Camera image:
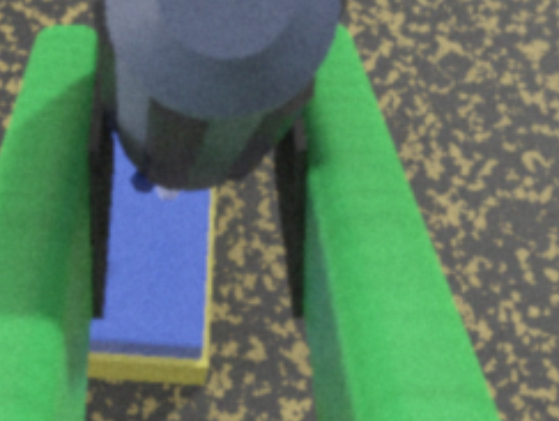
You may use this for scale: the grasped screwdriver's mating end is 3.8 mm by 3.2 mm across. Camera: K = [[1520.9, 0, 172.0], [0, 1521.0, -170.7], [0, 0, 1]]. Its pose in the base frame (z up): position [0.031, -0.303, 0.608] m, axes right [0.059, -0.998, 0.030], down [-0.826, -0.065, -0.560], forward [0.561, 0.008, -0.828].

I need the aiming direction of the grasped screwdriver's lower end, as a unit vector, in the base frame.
[0.27, 0.02, -0.96]
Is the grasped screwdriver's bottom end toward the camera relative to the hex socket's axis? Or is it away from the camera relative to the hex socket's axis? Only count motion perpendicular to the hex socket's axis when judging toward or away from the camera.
Toward
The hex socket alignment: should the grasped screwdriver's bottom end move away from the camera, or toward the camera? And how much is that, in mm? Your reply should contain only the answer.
Away, 5.9 mm
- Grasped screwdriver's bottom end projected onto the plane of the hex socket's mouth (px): [165, 219]
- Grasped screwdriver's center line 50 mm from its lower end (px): [179, 150]
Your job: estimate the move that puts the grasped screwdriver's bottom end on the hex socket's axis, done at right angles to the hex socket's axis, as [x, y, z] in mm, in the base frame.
[5.9, 3.8, 0.0]
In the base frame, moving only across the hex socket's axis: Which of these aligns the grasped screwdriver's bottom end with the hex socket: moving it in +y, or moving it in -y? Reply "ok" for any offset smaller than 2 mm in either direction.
+y
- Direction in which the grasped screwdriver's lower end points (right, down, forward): [-0.03, 0.31, 0.95]
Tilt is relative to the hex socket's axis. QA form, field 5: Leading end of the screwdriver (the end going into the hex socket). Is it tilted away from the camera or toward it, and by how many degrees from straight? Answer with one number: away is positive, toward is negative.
16°
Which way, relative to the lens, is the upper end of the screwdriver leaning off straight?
Toward the lens
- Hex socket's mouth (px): [143, 180]
